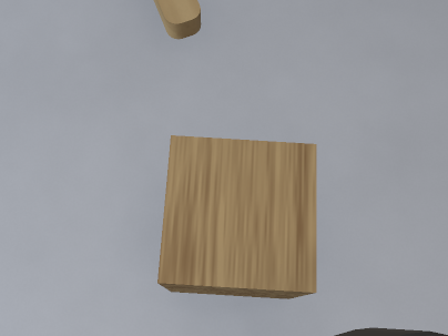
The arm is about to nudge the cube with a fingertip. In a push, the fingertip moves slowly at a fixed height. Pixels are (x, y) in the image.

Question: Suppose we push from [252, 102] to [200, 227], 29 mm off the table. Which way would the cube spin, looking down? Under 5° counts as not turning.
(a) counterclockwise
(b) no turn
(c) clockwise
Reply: a
